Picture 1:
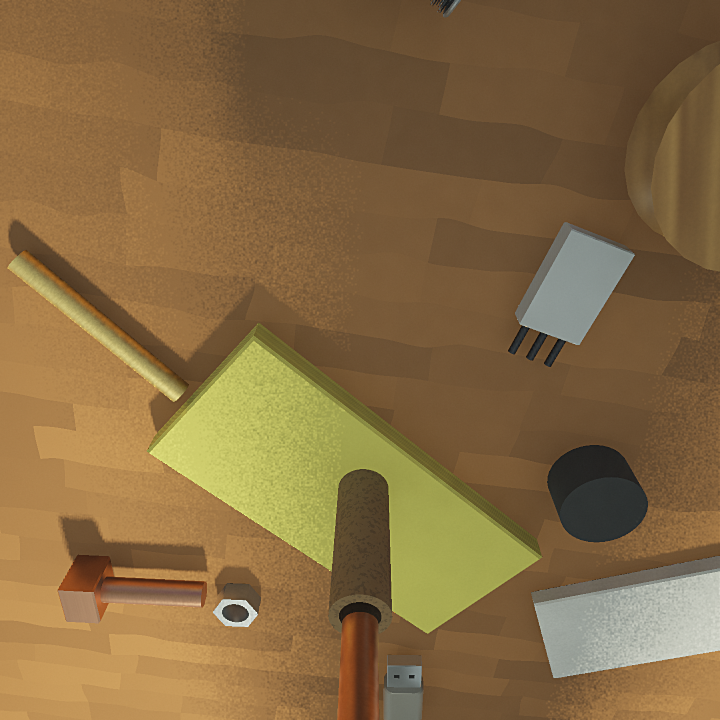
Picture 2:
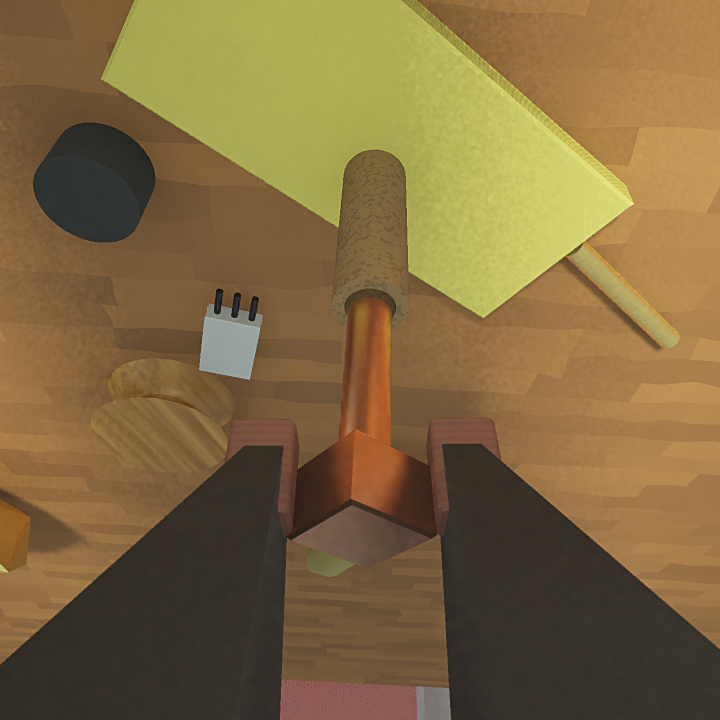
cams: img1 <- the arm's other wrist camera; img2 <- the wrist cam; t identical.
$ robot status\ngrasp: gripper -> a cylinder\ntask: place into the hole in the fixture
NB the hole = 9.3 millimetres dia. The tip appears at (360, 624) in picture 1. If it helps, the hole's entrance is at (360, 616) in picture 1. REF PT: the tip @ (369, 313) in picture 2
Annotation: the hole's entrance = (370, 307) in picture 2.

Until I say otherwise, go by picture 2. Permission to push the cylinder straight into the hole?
Yes. It's lined up and straight, so guide it straight in.
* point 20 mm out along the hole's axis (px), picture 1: (357, 706)
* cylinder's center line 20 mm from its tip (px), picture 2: (366, 403)
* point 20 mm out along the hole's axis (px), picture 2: (367, 396)
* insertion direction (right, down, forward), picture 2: [0.03, -0.75, 0.66]
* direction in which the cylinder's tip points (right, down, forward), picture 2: [0.04, -0.75, 0.66]
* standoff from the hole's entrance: 1.7 mm
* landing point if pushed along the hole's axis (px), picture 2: (370, 307)
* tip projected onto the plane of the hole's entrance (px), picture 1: (360, 617)
